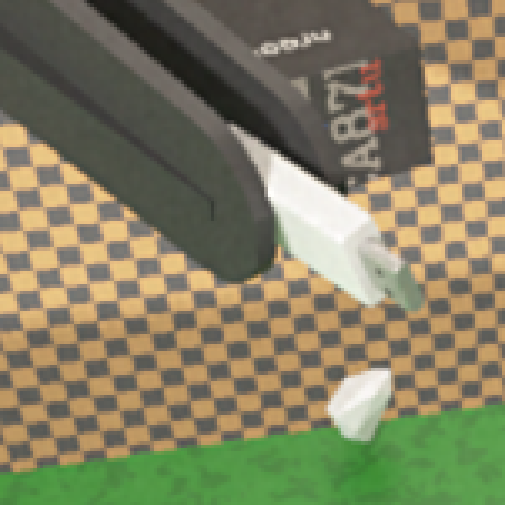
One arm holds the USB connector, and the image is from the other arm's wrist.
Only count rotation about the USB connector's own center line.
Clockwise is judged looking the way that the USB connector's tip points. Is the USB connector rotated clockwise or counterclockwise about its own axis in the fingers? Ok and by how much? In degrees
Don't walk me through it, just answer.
16.4° clockwise

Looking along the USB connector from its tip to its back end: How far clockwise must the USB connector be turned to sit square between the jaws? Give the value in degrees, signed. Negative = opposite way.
16.4

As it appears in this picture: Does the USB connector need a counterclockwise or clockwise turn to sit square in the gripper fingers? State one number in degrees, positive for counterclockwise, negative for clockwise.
-16.4

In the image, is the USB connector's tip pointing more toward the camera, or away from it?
toward

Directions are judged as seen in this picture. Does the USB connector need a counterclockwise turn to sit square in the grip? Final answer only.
no
